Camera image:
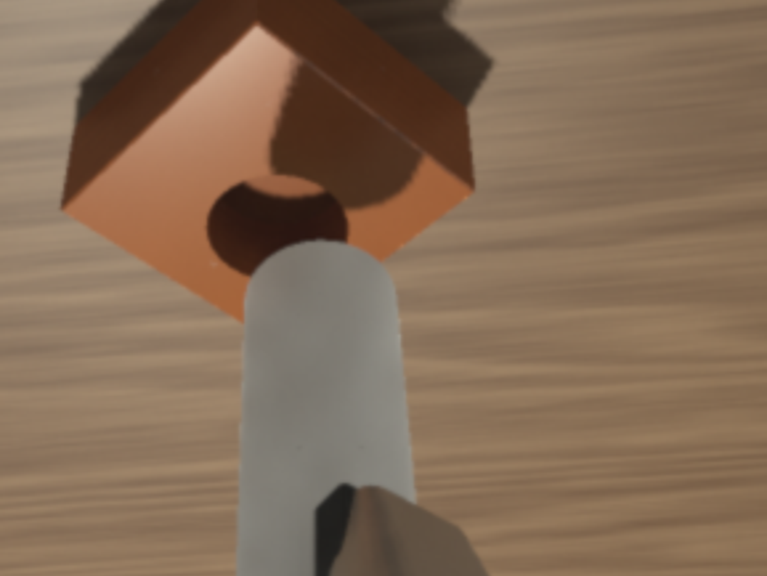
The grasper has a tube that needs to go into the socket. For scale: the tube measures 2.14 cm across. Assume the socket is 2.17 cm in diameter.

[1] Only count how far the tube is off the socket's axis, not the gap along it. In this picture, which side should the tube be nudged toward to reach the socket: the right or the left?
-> It should be nudged toward the left.

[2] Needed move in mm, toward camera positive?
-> -4.9 mm

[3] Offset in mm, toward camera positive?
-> 4.9 mm

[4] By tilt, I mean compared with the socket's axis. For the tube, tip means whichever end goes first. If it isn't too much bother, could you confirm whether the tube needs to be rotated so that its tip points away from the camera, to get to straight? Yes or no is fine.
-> No
